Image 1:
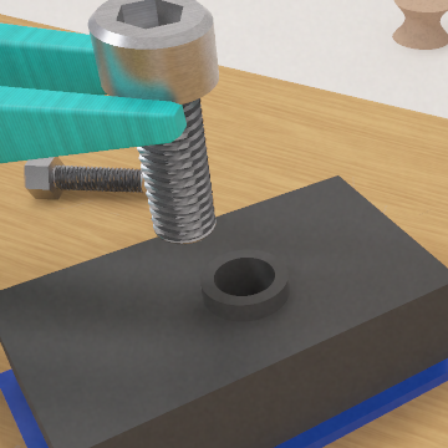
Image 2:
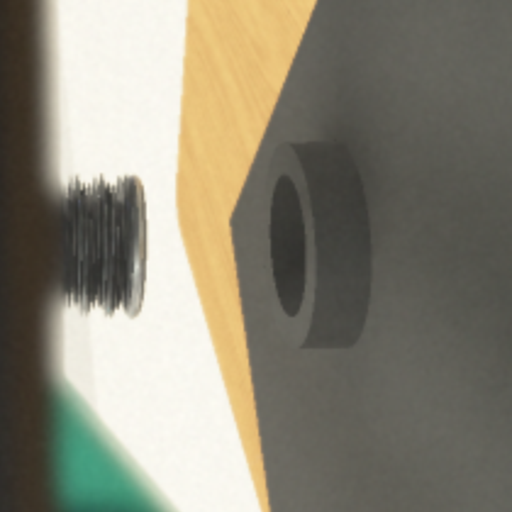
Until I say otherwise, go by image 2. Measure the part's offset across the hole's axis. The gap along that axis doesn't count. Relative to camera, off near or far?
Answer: Near

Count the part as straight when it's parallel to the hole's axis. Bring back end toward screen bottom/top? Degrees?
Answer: Toward screen bottom, 3°

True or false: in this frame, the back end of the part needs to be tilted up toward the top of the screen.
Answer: False
